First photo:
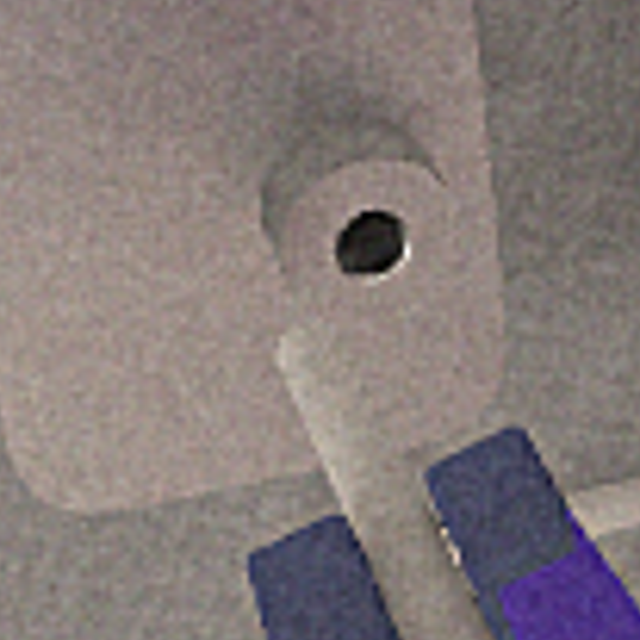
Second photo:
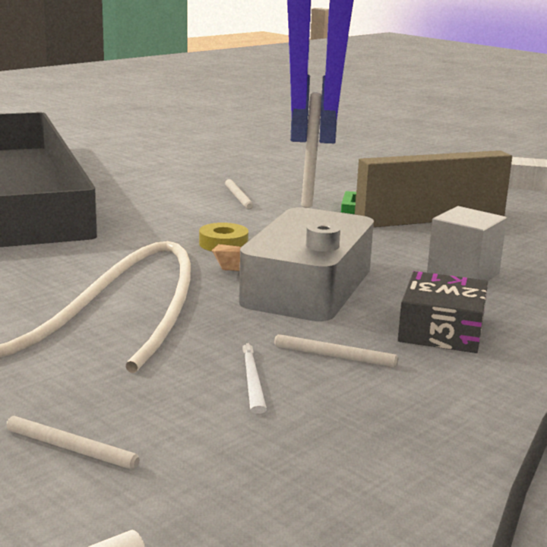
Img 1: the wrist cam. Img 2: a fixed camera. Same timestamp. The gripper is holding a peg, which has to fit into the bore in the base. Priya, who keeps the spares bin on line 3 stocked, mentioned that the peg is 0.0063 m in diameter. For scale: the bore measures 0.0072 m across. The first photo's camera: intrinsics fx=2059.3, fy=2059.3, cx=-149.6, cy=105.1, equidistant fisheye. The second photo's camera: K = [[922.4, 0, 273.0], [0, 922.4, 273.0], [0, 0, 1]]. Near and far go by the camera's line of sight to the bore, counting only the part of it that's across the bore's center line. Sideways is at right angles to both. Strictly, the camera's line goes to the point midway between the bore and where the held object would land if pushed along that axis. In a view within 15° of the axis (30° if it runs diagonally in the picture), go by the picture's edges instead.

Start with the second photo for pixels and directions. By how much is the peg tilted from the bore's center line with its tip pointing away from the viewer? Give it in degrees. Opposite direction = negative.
-3
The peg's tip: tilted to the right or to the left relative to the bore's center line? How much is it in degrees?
2 deg left
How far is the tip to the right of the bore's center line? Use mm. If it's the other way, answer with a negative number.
-9.9
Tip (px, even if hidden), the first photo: [307, 346]
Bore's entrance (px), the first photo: [372, 246]
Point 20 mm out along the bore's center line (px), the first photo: [423, 342]
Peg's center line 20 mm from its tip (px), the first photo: [355, 445]
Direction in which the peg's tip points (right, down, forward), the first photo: [-0.01, -0.31, 0.95]
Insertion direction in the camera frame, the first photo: [0.00, -0.37, 0.93]
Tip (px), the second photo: [306, 207]
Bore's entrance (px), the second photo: [323, 227]
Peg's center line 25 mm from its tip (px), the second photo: [310, 162]
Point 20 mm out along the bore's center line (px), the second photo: [325, 192]
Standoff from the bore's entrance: 11.2 mm
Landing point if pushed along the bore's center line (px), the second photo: [305, 226]
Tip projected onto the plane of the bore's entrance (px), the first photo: [284, 292]
